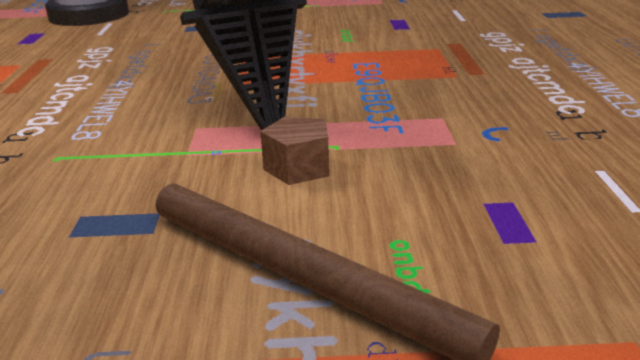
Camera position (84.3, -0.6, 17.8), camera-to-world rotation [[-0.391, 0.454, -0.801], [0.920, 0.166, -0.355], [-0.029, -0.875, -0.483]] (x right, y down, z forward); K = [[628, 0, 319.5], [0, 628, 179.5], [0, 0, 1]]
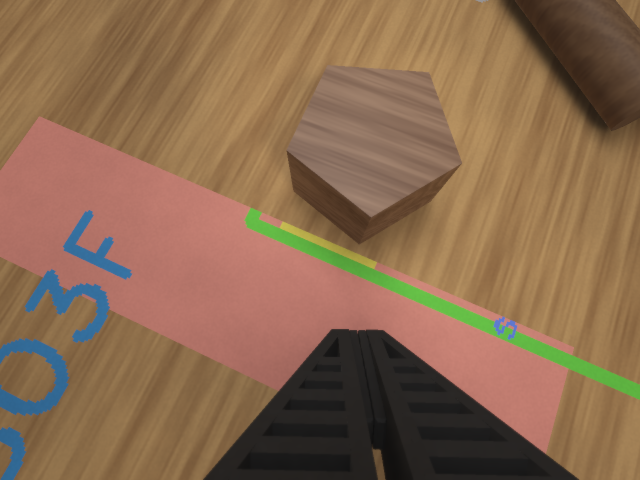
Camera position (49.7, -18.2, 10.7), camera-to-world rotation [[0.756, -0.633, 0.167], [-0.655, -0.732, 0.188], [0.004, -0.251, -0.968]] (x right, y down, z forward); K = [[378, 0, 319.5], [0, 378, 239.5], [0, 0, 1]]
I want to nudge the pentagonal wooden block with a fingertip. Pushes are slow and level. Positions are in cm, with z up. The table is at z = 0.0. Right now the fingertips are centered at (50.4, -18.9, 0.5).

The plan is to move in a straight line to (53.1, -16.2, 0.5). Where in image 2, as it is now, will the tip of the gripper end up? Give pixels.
(363, 202)

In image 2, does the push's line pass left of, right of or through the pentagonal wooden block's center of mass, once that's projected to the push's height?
Through it

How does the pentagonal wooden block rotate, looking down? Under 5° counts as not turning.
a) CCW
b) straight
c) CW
b
